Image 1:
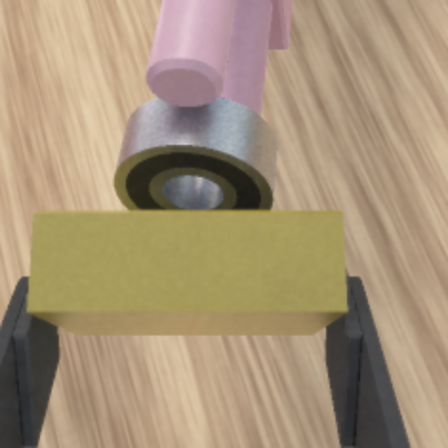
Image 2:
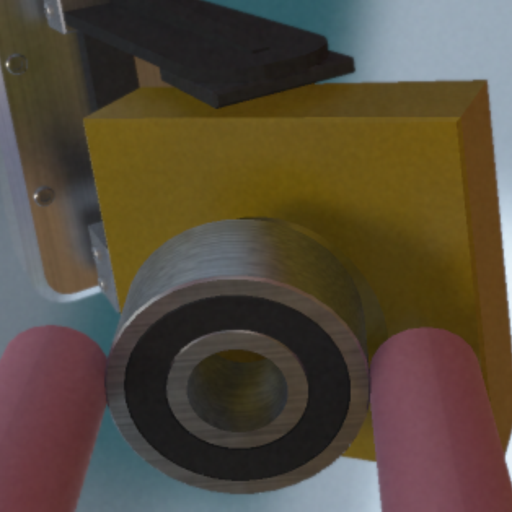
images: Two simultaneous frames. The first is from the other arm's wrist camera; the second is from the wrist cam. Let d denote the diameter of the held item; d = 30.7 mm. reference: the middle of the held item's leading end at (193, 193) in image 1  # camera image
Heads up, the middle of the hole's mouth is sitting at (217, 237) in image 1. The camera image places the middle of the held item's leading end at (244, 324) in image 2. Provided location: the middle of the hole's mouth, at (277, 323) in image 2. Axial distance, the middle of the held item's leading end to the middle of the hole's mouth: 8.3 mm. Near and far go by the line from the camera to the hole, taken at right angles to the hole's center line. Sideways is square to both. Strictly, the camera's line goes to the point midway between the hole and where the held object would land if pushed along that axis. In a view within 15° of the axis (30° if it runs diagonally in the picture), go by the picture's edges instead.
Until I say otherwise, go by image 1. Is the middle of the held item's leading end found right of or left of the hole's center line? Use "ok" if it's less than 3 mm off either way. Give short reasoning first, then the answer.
Leading end at (193, 193), hole at (217, 237)
Gap along the axis ≈ 8.3 mm
Pushed straight in, it lands at (192, 237)
Its miss has a component of 24.7 px left
Scale that way ≈ 5.32 px/mm
Offset = 24.7 / 5.32 = 4.6 mm
=> Left
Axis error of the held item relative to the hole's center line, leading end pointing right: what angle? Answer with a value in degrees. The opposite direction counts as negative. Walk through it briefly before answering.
Leading end at (193, 193)
10 mm back along its center line: (199, 151)
If it were straight, that would be at (193, 142)
The difference has a component of 6.1 px right
At about 5.1 px/mm, that's 6.1 / 5.1 = 1.2 mm
Its back end leans asin(1.2 / 10) = 7° that way, so its leading end points left
=> -7
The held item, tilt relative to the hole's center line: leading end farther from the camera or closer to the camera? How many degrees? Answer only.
Closer, 22°
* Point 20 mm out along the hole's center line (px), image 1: (217, 135)
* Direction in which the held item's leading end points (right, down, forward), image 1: [-0.11, 0.75, -0.65]
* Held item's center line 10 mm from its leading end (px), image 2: (238, 377)
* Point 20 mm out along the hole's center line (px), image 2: (208, 412)
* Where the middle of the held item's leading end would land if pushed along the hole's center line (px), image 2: (270, 292)
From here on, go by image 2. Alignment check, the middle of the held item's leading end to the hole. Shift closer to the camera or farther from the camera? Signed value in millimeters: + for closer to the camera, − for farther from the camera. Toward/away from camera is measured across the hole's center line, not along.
-3.2
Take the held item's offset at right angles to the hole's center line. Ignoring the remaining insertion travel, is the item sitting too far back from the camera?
No.
